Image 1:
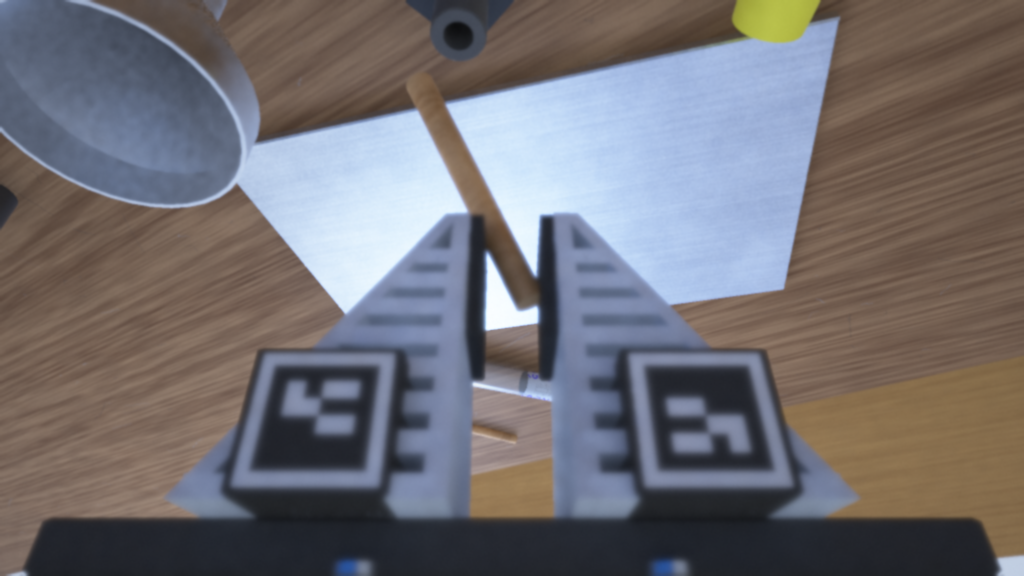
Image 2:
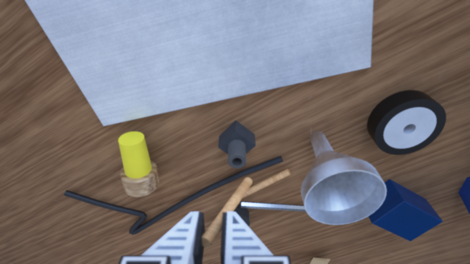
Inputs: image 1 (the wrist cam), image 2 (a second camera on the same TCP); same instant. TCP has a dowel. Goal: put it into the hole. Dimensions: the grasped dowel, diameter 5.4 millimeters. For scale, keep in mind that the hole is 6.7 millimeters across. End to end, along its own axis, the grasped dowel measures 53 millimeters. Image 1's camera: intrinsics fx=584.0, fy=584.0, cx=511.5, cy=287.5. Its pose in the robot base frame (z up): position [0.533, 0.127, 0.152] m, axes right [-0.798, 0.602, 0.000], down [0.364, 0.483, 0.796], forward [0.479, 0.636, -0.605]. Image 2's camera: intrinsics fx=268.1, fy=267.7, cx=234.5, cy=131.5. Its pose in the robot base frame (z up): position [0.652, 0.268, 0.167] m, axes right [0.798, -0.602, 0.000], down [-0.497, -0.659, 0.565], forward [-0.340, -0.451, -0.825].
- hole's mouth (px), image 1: [458, 36]
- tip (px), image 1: [419, 83]
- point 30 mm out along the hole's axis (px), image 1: [449, 122]
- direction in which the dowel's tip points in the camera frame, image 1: [-0.41, -0.82, 0.41]
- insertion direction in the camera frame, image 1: [0.00, -0.80, 0.60]
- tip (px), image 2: [248, 181]
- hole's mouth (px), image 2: [237, 161]
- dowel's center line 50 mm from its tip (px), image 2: [208, 238]
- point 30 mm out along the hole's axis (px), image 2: [237, 196]
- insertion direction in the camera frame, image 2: [0.00, -0.56, 0.83]
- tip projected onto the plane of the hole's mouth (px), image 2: [247, 161]
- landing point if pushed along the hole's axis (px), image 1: [427, 35]
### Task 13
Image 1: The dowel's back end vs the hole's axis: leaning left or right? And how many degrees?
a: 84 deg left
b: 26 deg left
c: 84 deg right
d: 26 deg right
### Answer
d
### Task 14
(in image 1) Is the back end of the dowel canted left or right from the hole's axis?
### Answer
right
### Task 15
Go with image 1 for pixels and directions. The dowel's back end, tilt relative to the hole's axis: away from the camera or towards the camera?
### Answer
away
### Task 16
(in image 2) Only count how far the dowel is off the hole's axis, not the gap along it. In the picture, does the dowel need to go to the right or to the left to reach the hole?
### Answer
It needs to go to the left.
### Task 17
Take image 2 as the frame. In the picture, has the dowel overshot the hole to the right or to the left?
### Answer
It has overshot to the right.
